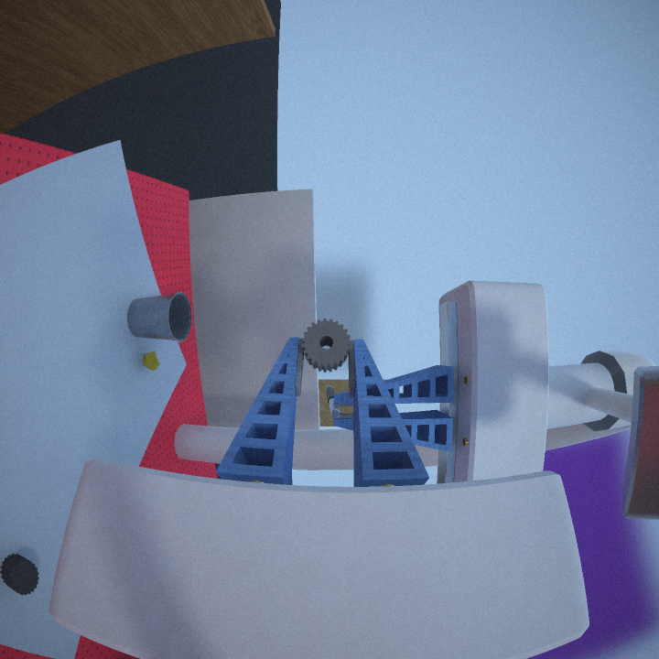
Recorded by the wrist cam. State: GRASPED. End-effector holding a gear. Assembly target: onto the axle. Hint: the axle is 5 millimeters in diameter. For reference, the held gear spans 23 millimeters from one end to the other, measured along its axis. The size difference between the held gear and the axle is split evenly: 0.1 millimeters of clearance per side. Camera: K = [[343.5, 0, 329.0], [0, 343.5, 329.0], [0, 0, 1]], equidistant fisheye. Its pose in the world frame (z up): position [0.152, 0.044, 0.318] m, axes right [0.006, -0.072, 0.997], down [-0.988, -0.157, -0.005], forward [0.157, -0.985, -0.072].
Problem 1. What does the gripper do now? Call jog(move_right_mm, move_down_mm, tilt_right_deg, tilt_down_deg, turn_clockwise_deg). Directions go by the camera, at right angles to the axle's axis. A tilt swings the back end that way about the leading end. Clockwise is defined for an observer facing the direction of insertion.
jog(5.5, 33.5, 1, 9, 0)
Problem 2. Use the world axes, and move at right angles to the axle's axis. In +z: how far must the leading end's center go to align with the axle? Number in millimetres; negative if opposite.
5.4
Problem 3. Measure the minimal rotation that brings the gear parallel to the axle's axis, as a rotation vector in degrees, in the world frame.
[1, -1, 9]
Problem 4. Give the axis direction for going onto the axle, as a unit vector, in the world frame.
[0.09, -0.99, -0.10]
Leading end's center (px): (326, 351)
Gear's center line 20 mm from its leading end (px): (326, 343)
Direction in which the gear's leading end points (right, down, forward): [-0.01, 0.22, 0.98]
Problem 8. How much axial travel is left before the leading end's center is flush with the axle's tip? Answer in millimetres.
Hard to tell from nearly end-on: about 22 to 42 mm. A look from the side would help.
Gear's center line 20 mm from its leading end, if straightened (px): (327, 351)
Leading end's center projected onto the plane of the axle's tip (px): (325, 351)
